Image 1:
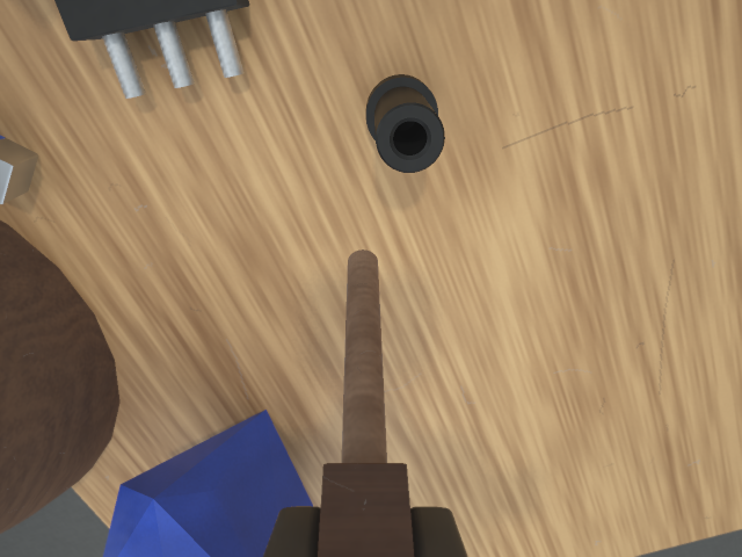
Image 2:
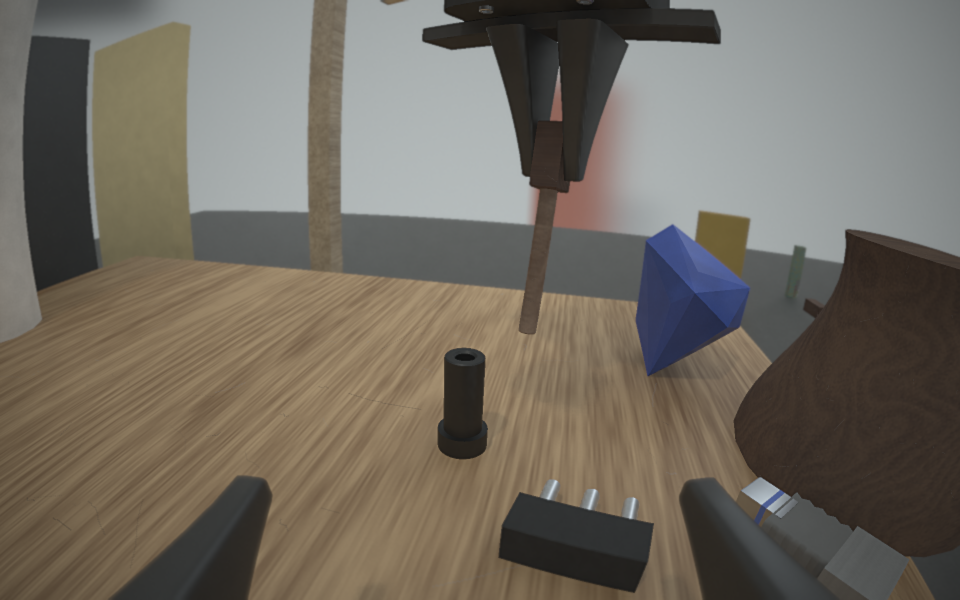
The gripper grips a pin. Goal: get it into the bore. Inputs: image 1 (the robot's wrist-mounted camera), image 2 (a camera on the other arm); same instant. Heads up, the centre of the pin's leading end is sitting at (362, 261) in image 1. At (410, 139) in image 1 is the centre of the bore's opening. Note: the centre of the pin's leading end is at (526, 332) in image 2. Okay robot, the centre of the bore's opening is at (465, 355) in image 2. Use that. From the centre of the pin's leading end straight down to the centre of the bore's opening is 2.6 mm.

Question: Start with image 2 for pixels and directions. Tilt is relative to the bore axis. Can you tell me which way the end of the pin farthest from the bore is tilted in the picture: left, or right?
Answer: Right
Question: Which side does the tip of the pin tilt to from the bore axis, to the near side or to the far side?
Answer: Near side
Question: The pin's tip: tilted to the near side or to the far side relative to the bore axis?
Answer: Near side
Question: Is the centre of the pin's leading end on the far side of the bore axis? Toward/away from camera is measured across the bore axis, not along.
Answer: Yes
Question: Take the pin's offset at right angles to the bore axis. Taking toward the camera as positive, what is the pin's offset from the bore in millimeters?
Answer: -16 mm
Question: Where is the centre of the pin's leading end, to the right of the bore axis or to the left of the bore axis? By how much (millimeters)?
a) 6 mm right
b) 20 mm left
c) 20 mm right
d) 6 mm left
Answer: c
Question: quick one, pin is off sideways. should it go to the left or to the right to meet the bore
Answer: to the left
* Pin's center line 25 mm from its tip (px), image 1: (363, 348)
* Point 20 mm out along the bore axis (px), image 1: (419, 165)
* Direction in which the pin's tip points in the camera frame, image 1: [-0.02, -0.61, 0.79]
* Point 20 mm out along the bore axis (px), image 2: (467, 295)
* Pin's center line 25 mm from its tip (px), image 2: (538, 261)
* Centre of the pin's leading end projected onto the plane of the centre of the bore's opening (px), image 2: (526, 339)
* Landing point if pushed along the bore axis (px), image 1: (362, 256)
